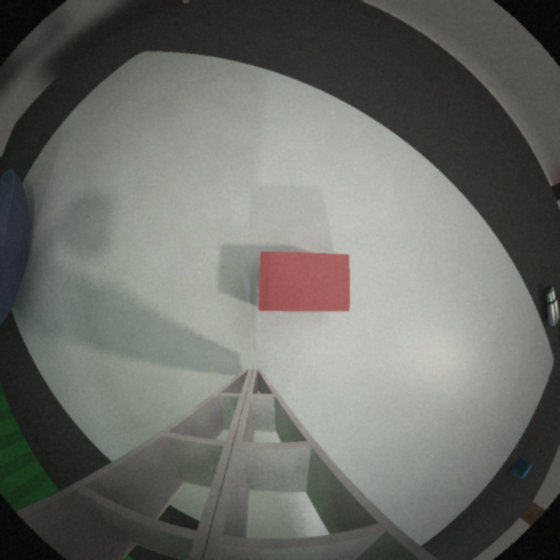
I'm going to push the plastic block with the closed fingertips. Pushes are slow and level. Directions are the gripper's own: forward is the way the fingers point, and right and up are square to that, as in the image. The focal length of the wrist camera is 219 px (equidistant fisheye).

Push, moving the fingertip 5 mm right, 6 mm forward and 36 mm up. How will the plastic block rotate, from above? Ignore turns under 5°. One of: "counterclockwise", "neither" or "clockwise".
clockwise

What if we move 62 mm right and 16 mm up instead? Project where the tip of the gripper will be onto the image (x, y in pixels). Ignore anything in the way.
(393, 337)

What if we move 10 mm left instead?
(231, 379)

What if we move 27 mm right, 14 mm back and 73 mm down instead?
(310, 491)

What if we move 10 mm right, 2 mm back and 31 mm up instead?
(275, 312)
